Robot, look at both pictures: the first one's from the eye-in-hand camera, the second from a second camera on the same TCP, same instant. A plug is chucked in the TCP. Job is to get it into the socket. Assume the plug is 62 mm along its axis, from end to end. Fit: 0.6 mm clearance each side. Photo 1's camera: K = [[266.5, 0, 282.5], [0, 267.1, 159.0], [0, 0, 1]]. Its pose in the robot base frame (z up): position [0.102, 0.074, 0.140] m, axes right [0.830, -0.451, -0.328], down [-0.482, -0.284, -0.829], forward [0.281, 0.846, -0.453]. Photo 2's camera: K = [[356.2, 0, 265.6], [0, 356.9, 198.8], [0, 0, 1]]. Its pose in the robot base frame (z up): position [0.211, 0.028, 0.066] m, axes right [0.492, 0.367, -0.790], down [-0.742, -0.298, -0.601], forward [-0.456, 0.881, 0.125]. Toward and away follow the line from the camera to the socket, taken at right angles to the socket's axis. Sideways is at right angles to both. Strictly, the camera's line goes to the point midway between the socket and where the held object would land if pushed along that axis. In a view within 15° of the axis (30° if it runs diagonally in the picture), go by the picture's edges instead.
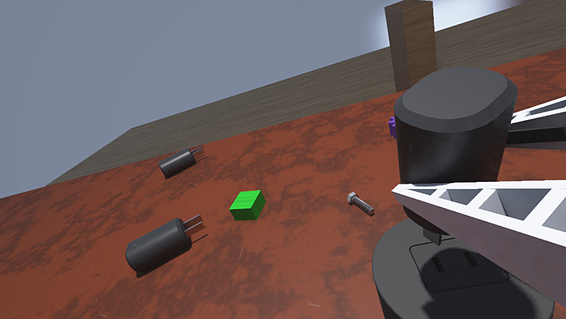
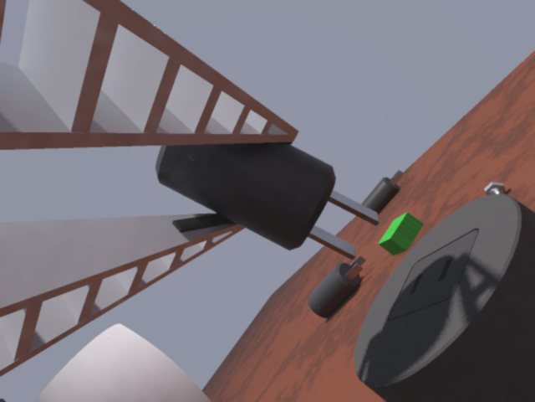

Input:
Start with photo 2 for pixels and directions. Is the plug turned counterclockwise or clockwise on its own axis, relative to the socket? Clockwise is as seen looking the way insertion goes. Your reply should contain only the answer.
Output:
Counterclockwise

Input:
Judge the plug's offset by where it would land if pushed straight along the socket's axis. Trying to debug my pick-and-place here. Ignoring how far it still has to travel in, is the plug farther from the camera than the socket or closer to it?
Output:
Farther

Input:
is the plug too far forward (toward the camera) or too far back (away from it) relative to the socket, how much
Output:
too far back, 3.0 mm

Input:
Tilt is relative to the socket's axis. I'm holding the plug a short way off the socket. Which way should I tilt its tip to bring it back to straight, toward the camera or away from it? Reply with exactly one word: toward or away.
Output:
toward

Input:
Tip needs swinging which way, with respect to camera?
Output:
Toward the camera.

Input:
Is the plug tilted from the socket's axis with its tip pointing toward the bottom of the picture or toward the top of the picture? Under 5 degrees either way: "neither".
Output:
Up

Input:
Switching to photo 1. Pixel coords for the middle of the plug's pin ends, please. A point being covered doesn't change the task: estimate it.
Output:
(442, 229)

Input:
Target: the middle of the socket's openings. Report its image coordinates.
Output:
(454, 261)

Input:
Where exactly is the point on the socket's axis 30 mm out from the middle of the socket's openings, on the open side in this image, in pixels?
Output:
(451, 208)

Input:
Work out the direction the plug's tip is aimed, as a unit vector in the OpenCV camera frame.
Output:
[0.33, 0.71, 0.62]

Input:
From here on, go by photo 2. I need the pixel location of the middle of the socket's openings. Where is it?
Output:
(430, 276)

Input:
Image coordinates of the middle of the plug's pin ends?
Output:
(365, 237)

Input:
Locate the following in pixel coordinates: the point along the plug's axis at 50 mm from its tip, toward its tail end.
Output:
(213, 158)

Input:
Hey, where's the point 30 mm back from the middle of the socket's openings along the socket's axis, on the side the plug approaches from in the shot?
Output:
(341, 210)

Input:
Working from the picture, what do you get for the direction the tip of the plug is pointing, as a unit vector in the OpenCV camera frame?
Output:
[0.89, 0.46, -0.02]

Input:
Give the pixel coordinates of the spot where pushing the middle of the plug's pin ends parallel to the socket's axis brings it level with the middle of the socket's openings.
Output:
(423, 279)

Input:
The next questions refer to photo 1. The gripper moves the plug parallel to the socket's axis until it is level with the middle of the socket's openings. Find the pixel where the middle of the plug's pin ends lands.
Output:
(444, 262)

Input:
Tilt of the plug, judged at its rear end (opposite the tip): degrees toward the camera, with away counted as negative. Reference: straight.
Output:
11°

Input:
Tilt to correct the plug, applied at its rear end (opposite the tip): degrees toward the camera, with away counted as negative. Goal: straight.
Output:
-11°
